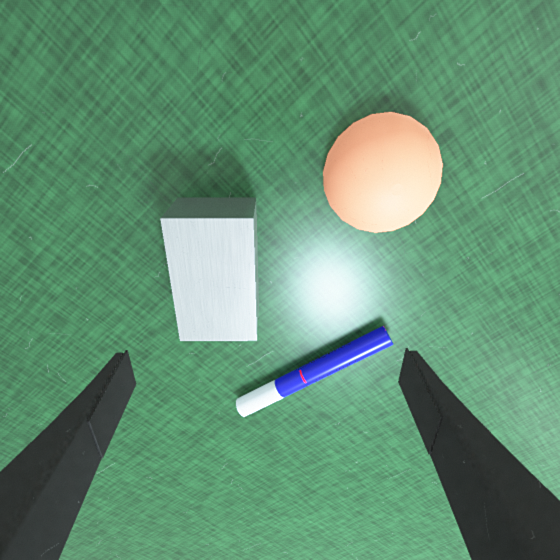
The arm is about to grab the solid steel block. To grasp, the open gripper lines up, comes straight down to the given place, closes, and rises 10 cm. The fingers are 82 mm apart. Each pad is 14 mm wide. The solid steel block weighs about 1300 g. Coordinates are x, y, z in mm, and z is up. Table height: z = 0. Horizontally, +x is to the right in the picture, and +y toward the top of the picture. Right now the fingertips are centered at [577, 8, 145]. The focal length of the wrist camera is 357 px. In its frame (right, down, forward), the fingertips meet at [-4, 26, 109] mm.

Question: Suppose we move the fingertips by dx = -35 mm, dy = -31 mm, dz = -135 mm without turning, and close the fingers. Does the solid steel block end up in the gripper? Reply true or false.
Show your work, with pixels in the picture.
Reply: Open fingertips: [158, 263] and [279, 263]
Their height above the table: 9 mm
Way in: clear.
The fingers overlap it by 31 mm from their tips.
Width at the pads: 50 mm
Once gripped, the pads press on it head-on.
Weight: about 1300 g
Center of mass: [217, 269], 1 mm horizontally from the middle of where it's gripped
The pads can hold that.
Answer: true
